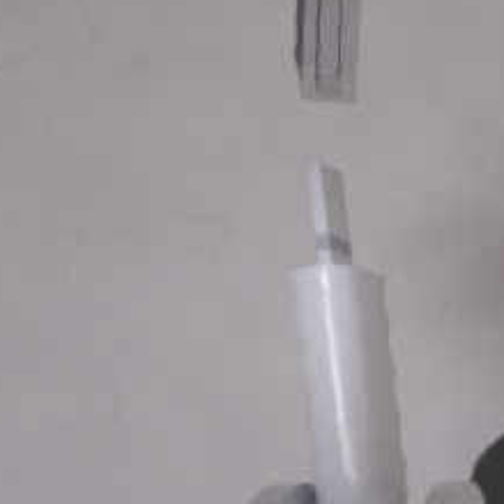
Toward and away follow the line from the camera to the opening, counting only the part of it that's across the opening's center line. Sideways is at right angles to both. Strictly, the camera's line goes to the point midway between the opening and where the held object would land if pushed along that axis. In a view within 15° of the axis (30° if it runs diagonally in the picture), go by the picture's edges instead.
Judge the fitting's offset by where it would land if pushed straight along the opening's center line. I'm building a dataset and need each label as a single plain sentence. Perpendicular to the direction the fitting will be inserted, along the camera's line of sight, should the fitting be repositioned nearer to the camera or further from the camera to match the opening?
It should be repositioned nearer to the camera.
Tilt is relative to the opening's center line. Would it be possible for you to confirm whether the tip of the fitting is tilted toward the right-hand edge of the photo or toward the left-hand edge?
It is tilted toward the left-hand edge.
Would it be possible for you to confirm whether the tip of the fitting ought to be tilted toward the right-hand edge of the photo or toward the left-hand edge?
It ought to be tilted toward the right-hand edge.
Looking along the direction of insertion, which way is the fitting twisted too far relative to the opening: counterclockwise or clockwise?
counterclockwise
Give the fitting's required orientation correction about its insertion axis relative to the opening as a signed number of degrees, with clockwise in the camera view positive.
27°
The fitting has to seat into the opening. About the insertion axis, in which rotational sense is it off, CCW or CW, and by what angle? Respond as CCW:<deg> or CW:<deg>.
CCW:27
